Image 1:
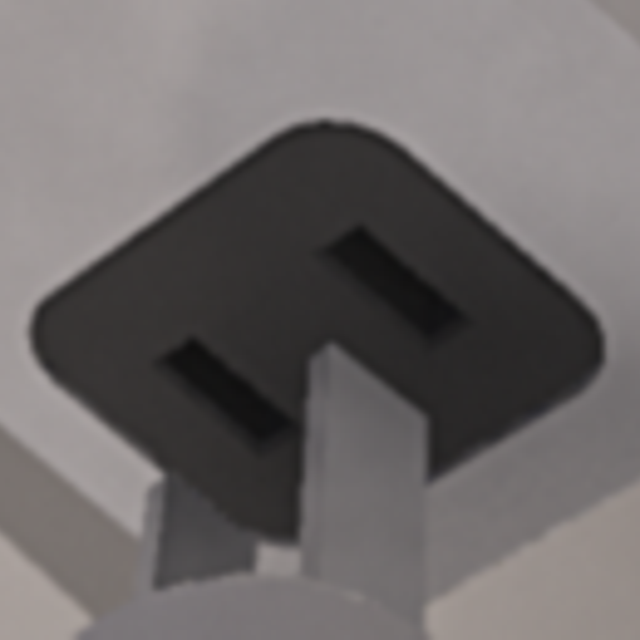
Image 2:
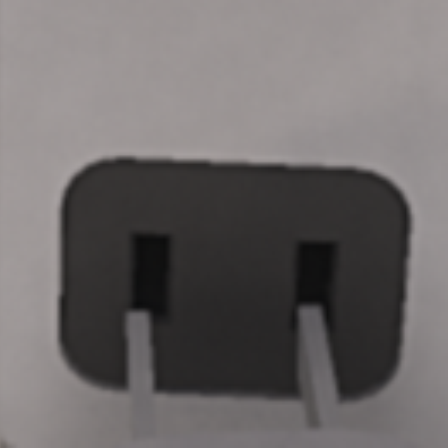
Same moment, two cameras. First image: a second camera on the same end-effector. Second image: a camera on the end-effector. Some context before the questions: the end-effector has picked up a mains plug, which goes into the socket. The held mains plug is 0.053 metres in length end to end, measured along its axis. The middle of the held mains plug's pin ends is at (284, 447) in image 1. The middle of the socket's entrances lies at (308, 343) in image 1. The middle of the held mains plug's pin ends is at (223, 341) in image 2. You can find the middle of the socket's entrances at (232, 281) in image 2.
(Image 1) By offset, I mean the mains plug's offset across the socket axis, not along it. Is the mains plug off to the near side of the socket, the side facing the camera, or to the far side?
far
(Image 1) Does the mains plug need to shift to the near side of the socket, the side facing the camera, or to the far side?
near
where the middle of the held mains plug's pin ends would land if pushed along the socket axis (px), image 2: (220, 280)
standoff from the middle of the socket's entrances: 6.2 mm
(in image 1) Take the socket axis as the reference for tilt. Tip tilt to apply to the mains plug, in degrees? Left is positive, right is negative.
-2°
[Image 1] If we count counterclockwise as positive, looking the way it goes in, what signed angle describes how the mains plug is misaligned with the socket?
2°
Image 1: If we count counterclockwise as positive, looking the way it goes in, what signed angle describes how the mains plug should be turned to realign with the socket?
-2°
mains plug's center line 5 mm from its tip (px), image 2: (229, 394)
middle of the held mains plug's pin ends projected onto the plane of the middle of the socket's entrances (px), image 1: (296, 350)
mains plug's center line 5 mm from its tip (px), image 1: (279, 530)
